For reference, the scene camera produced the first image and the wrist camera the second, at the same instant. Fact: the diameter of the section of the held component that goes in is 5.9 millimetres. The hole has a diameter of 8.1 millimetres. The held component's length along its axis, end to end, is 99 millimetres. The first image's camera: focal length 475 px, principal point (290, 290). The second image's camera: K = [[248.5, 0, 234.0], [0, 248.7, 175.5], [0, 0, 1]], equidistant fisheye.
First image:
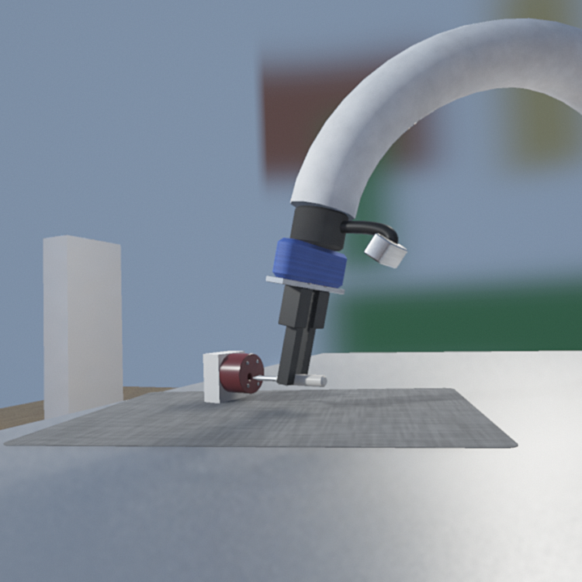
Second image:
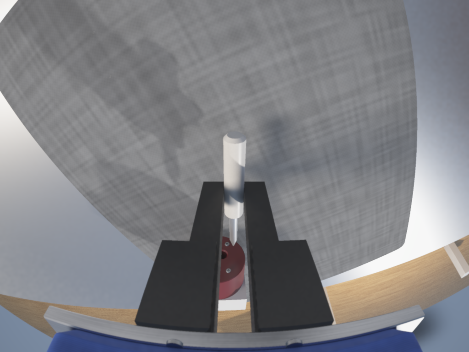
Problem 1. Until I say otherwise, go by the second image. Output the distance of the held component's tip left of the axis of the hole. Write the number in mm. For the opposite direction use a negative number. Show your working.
Tip at (233, 245), hole at (222, 254)
Gap along the axis ≈ 12.8 mm
Pushed straight in, it lands at (233, 254)
Its miss has a component of 10.9 px right
Scale that way ≈ 1.18 px/mm
Offset = 10.9 / 1.18 = 9.2 mm
Final answer: -9.2
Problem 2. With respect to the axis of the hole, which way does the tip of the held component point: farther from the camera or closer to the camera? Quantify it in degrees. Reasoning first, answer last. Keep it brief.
Tip at (233, 245)
50 mm back along its center line: (233, 200)
If it were straight, that would be at (233, 200)
The difference has a component of 0.0 px farther from the camera
At about 1.02 px/mm, that's 0.0 / 1.02 = 0.0 mm
Its tail end leans asin(0.0 / 50) = 0° that way
Final answer: 0 degrees
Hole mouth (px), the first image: (249, 376)
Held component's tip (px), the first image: (253, 377)
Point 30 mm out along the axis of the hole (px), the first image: (269, 377)
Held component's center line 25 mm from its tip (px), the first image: (269, 378)
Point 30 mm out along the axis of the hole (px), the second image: (221, 232)
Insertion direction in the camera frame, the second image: [-0.01, 0.79, 0.61]
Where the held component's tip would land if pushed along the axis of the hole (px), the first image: (244, 377)
